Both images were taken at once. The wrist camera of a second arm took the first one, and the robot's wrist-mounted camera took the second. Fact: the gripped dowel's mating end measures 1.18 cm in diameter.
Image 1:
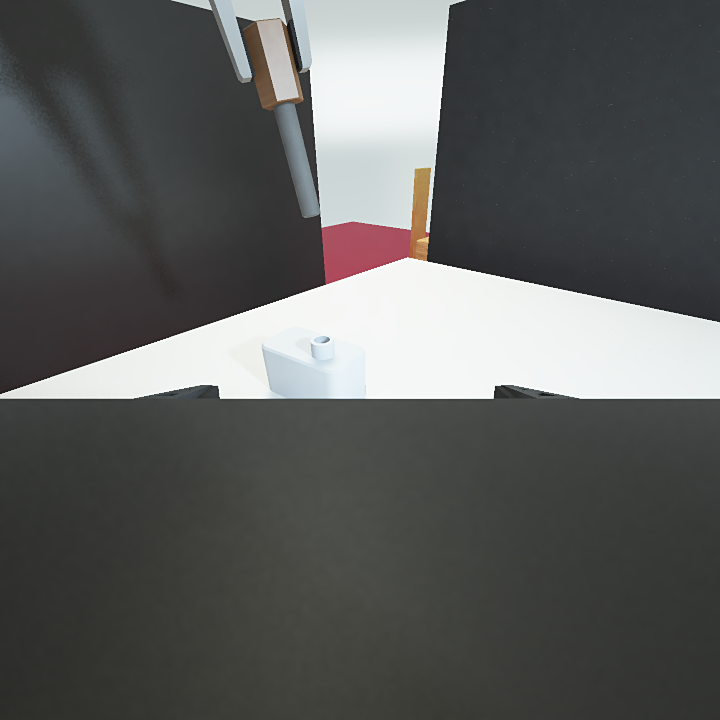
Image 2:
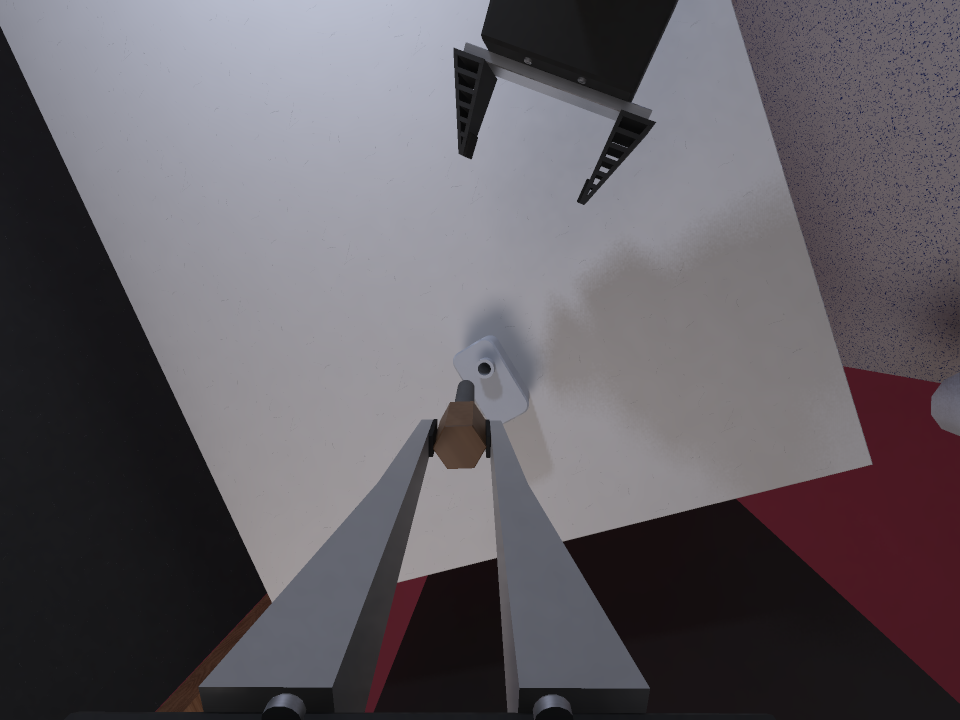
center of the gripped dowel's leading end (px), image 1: (311, 216)
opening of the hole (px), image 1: (322, 339)
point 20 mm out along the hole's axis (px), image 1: (319, 316)
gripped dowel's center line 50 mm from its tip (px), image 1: (287, 120)
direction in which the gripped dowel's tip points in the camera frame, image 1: [0.20, 0.83, 0.52]
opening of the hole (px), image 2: (484, 369)
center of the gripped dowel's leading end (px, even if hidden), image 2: (466, 387)
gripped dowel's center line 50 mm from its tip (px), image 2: (463, 415)
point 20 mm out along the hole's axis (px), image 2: (481, 372)
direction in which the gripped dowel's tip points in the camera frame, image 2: [-0.01, -0.22, 0.98]
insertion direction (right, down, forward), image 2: [0.15, -0.14, 0.98]
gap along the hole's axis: 89.4 mm
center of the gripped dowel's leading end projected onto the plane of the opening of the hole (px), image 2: (484, 366)
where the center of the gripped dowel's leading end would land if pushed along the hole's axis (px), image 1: (322, 340)
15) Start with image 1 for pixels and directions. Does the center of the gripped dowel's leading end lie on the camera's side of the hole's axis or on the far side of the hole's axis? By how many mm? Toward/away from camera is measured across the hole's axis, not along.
camera's side, 2.0 mm
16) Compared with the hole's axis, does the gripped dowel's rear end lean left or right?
left
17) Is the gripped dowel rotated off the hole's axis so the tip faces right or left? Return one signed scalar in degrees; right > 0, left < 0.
+10.2
